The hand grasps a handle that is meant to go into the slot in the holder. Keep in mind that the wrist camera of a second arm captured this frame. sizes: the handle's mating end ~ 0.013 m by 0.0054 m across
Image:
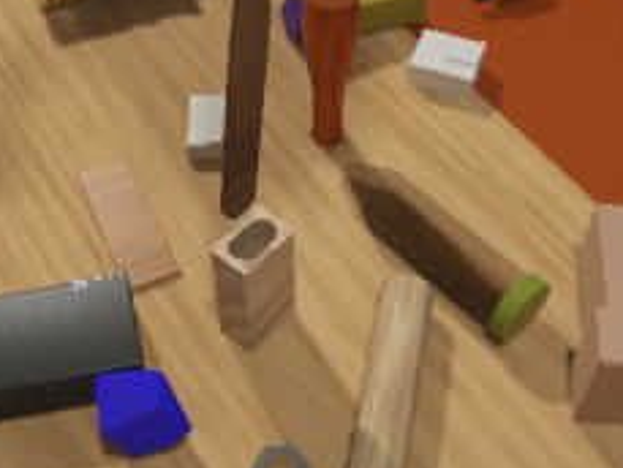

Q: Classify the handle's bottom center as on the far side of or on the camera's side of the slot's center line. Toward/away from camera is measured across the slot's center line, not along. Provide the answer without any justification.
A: far side
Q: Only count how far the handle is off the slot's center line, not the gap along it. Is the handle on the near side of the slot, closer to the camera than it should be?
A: No
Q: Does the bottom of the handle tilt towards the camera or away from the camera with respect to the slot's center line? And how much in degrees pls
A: towards, 5.8°
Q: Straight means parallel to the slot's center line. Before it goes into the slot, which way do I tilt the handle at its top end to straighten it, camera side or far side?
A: Camera side
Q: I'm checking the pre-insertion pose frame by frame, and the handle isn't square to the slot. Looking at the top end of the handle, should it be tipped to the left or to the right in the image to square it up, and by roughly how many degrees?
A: To the left, about 5.7°
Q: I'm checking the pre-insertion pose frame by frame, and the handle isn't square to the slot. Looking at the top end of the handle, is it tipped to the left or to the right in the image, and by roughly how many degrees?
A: To the right, about 5.7°
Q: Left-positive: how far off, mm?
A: 3.9 mm
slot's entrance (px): [252, 239]
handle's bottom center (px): [237, 212]
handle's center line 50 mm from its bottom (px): [246, 76]
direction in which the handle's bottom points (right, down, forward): [-0.11, 0.73, 0.67]
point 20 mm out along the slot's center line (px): [249, 196]
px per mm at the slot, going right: 3.3
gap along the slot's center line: 8.2 mm
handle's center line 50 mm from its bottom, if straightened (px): [228, 89]
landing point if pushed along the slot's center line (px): [238, 229]
